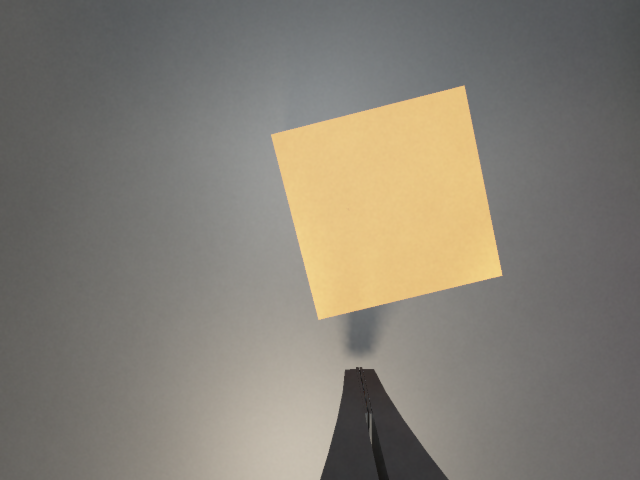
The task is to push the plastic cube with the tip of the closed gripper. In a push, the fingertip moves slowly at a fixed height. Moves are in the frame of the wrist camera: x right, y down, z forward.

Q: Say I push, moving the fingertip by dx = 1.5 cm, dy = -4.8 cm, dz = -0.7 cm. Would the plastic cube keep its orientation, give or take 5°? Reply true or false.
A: false

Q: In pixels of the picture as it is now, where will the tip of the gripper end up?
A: [421, 205]

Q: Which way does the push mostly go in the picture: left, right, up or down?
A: up
